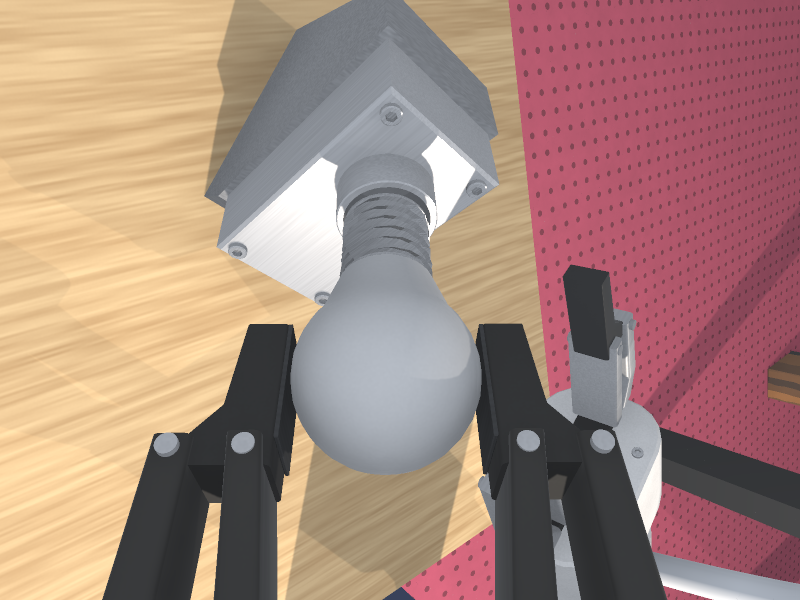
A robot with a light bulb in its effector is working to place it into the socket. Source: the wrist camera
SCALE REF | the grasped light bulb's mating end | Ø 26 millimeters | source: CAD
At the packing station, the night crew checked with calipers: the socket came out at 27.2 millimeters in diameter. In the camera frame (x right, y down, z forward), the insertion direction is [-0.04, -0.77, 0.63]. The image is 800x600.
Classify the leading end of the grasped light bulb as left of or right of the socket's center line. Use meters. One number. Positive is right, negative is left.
-0.0003

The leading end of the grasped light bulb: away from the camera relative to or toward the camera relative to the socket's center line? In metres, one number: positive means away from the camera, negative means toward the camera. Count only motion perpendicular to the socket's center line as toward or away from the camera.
-0.0039

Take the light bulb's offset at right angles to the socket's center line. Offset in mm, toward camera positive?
3.9 mm

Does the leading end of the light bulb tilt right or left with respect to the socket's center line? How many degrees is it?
right, 1°

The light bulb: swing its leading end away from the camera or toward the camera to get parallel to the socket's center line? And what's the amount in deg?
toward, 2°

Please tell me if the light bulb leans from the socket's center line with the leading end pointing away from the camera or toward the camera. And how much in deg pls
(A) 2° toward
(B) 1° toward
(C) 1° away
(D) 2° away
D
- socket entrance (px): [386, 221]
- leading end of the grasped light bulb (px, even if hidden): [386, 224]
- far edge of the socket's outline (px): [388, 251]
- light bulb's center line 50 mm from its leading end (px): [386, 361]
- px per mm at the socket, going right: 3.2
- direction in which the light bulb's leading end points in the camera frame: [-0.02, -0.75, 0.66]
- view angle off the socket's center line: 43°
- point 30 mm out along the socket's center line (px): [389, 295]
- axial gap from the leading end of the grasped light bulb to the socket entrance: 0.0057 m
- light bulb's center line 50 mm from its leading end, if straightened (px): [391, 365]
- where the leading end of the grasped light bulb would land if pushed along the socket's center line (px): [385, 211]
